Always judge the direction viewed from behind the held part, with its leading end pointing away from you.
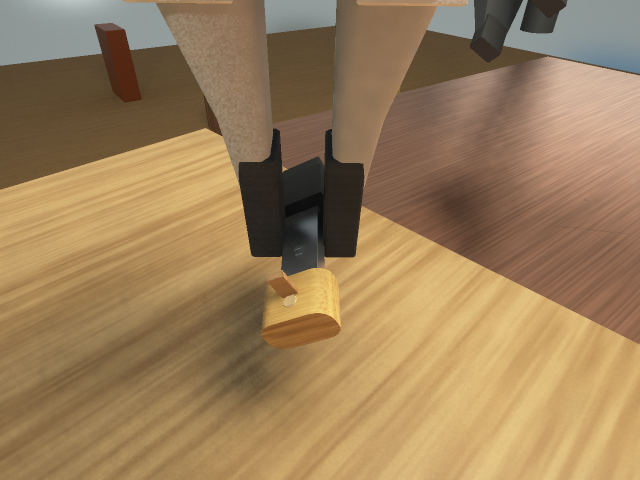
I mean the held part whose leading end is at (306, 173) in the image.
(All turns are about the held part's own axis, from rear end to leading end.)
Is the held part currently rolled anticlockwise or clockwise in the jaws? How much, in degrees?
27° anticlockwise

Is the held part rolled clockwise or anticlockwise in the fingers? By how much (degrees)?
27° anticlockwise
